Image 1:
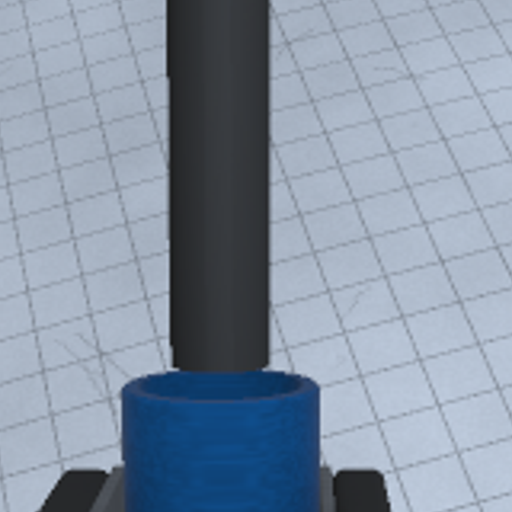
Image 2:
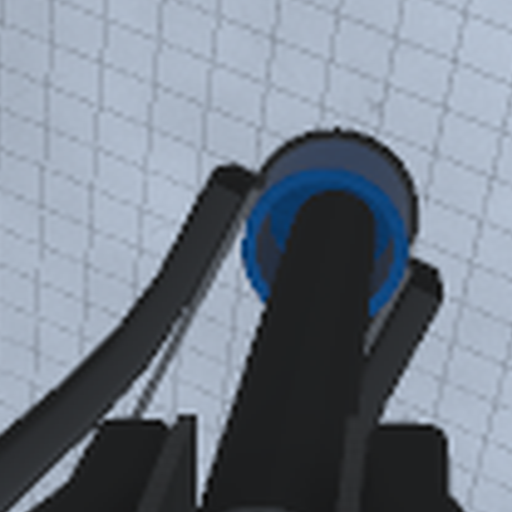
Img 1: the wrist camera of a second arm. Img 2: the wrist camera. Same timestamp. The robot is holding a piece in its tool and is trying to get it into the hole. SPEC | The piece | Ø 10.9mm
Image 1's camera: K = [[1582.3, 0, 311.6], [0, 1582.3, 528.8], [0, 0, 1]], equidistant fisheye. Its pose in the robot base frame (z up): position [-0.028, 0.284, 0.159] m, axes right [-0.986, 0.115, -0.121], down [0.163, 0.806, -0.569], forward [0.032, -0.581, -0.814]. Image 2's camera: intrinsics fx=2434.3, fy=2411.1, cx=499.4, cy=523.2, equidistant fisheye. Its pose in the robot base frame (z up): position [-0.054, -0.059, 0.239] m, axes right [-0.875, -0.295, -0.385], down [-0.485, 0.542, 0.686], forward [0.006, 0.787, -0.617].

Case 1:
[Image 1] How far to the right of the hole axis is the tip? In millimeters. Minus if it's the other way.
0
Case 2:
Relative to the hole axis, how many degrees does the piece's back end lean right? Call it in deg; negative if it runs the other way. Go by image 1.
0
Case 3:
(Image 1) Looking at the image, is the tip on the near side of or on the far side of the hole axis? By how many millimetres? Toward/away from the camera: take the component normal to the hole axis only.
far side, 3 mm
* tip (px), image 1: (220,364)
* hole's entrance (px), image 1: (220,384)
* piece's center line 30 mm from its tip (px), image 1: (218,88)
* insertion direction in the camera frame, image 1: [0.00, 0.96, 0.27]
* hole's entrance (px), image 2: (324,249)
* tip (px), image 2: (334,231)
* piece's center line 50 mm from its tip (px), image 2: (319,301)
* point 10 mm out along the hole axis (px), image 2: (321,262)
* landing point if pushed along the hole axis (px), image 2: (334,229)
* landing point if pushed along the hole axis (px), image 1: (220,379)
